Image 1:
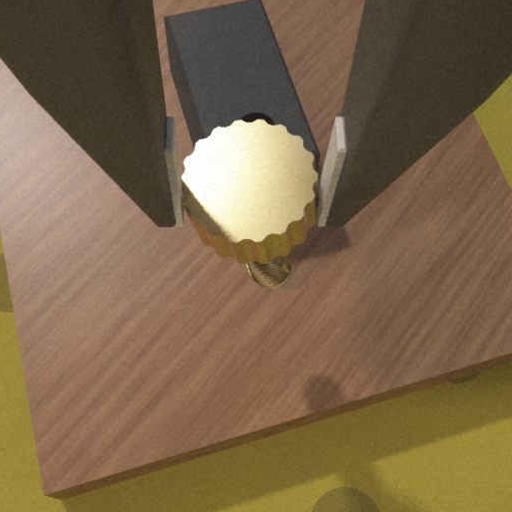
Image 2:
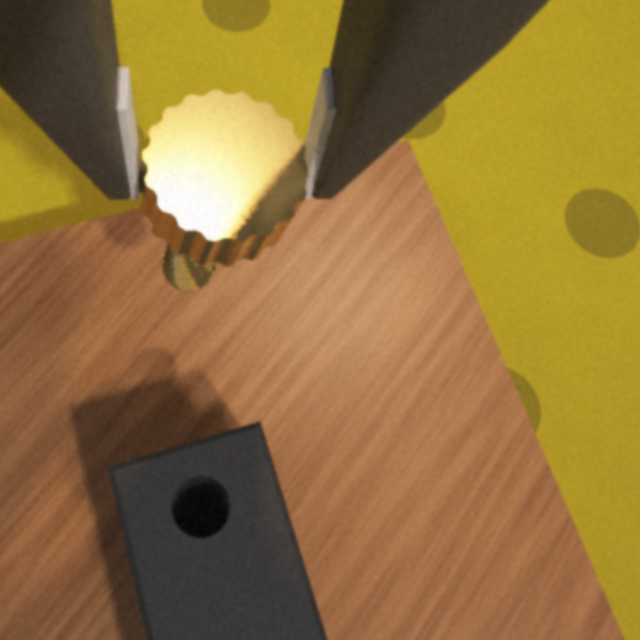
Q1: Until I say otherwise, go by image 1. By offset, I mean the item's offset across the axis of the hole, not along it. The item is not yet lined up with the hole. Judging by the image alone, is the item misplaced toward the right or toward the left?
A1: Toward the right

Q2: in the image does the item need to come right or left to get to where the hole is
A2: left

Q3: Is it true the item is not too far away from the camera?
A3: Yes

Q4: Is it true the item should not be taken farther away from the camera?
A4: No

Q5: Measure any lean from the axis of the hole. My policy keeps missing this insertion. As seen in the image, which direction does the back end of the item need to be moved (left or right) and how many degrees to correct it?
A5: Right, 8 degrees

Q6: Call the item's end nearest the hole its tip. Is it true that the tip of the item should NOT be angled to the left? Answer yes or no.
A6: no
